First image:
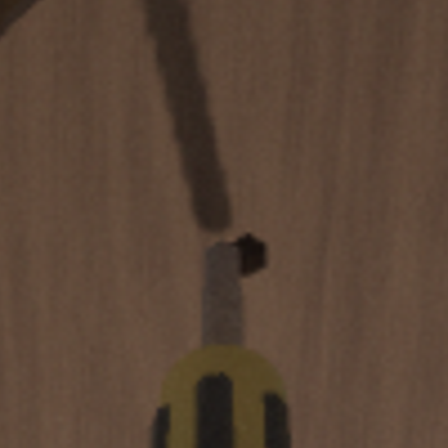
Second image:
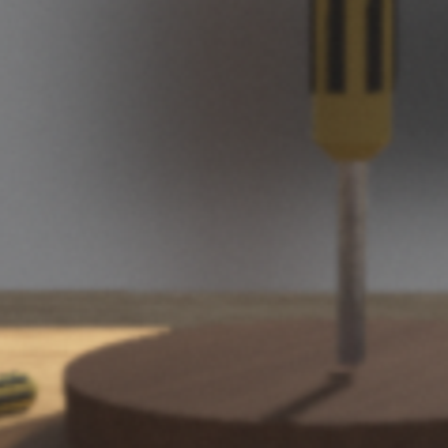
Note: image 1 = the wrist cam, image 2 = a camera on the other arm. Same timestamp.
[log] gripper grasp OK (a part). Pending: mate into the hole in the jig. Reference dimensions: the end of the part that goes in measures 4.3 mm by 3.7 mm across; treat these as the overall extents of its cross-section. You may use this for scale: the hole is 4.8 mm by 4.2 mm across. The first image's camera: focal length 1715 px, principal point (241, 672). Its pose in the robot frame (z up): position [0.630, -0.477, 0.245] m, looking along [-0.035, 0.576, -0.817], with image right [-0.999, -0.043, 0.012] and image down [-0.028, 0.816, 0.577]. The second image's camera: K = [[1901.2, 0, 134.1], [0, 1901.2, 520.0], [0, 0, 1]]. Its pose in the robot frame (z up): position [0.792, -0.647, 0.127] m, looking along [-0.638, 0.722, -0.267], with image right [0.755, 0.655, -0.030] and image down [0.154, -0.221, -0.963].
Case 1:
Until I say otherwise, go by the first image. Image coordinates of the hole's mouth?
(247, 254)

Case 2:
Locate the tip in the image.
(222, 257)

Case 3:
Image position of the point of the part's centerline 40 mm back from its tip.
(223, 434)

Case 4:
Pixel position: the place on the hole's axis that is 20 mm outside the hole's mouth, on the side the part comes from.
(250, 331)

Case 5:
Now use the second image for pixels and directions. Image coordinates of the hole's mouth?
(338, 375)

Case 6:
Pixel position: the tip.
(351, 364)

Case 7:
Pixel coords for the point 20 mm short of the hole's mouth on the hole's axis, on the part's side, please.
(337, 246)

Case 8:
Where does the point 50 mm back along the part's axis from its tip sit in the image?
(352, 30)

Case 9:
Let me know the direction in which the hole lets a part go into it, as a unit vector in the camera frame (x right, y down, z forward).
[0.03, 0.96, 0.27]

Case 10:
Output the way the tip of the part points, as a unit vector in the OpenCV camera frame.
[0.03, 0.96, 0.26]

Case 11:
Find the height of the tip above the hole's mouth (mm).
2.1 mm

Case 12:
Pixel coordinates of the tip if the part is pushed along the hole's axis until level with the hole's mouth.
(351, 377)

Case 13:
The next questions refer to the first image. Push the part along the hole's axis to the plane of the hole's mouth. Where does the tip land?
(222, 250)

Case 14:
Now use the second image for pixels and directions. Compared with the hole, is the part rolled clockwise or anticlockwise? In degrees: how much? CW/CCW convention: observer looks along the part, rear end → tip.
Unclear from this view: somewhere between 16° clockwise and 12° anticlockwise. A closer look or another angle would help.

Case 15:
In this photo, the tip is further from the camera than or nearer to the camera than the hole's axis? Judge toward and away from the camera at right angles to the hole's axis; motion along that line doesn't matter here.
Nearer

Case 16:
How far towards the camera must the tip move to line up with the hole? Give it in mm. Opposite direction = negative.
-1.9

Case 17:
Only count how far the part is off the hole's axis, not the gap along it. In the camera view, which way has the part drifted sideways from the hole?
To the right

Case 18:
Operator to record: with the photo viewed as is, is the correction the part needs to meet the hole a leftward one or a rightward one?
Leftward
